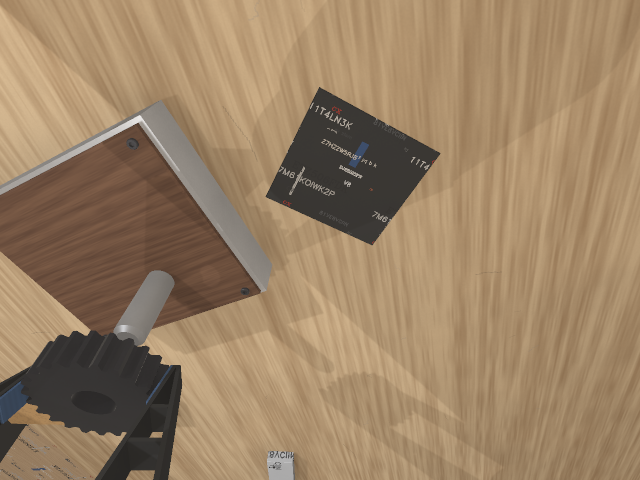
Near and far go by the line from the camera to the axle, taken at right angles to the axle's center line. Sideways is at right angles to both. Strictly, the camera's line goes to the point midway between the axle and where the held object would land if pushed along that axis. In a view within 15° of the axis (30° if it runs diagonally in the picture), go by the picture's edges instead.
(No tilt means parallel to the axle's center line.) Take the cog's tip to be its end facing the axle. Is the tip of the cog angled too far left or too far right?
Too far left

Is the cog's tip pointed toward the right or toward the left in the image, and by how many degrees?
Toward the left, 3°

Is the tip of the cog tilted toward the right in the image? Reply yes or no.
no
